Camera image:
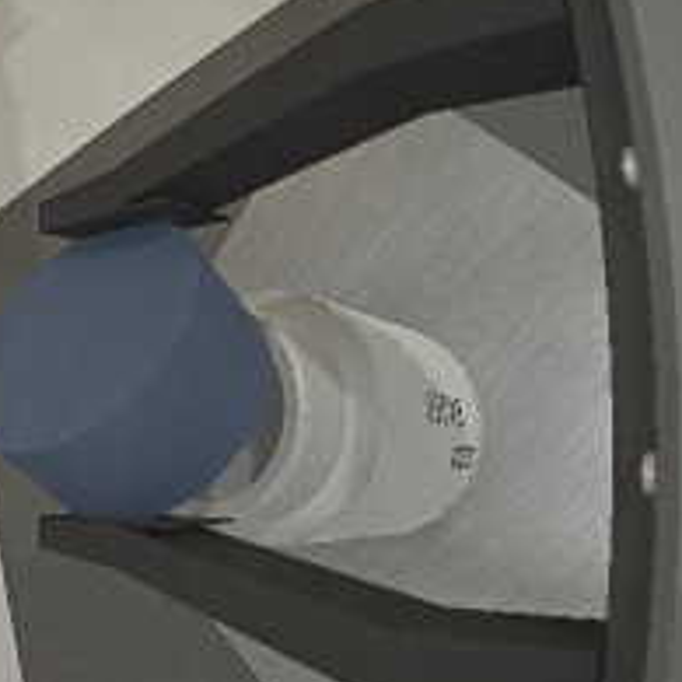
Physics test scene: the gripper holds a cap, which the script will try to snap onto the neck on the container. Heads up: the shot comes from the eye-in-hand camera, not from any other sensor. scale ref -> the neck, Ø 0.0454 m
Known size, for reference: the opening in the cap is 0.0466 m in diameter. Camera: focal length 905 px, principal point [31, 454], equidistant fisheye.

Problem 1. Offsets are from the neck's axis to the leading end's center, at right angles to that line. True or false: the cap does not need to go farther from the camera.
False

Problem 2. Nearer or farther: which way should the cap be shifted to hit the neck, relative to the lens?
Farther

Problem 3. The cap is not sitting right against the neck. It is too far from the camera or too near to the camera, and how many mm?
Too near to the camera, by 2.7 mm.

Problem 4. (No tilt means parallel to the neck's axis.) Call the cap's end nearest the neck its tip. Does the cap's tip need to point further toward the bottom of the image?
No

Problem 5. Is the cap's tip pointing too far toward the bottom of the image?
Yes
